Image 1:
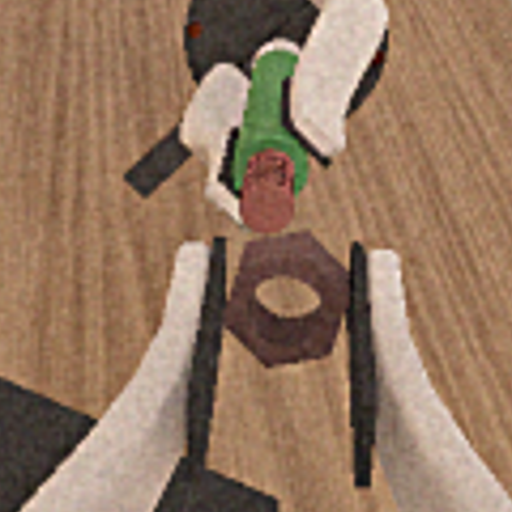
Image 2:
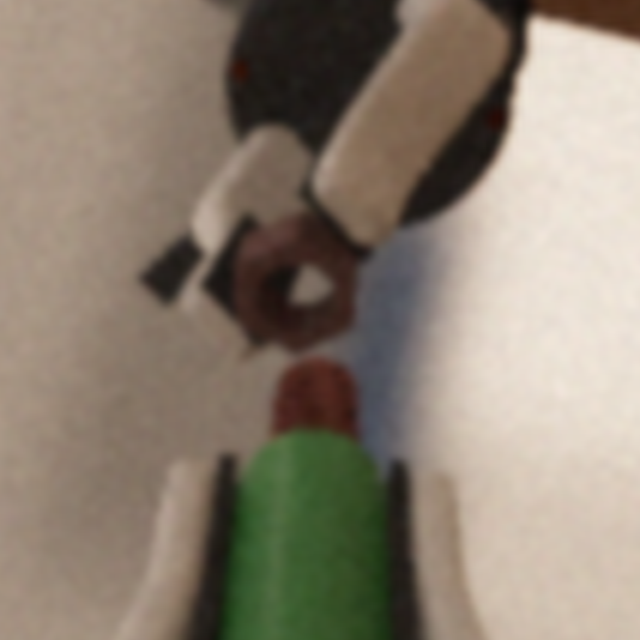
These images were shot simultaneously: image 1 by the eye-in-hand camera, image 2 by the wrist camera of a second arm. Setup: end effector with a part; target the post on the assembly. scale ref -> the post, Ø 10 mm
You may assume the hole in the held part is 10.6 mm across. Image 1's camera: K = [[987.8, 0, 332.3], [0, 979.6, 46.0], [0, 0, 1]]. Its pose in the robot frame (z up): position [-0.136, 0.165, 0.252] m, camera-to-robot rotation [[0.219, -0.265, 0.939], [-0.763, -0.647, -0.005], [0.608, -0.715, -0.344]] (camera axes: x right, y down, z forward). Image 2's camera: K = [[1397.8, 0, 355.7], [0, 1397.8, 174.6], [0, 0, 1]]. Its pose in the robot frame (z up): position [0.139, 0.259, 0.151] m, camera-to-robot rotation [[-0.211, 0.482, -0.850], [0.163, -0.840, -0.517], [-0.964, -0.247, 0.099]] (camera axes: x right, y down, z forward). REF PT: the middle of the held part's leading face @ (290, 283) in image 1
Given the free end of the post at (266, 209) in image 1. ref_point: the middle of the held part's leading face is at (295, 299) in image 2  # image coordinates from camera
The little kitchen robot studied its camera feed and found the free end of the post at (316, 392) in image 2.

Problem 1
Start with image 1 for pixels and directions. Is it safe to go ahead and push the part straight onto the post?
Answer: Not yet. Tilt the part's rear end 4 deg right, pivoting on its leading end. Move the part 4.5 mm left. Then slide it straight on.
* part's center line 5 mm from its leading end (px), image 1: (286, 300)
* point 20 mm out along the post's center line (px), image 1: (261, 259)
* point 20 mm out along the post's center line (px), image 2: (320, 310)
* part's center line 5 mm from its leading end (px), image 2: (298, 280)
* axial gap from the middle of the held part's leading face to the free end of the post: 28.8 mm
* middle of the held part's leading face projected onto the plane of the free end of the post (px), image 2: (286, 414)
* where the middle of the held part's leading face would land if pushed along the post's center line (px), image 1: (292, 208)
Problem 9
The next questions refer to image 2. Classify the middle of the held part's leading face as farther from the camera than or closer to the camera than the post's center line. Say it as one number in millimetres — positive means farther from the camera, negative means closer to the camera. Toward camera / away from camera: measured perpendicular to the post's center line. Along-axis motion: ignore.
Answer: 3.1
